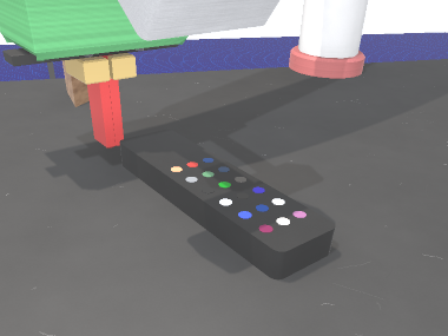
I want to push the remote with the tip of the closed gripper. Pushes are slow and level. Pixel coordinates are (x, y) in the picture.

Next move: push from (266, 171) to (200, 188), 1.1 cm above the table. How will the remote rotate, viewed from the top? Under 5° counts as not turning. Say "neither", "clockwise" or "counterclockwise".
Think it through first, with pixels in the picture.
In the picture, it goes mostly left.
The center of mass is at (211, 189).
The push's line passes through the center of mass.
Pushing left, through the center of mass, slides it with almost no turn.
Answer: neither
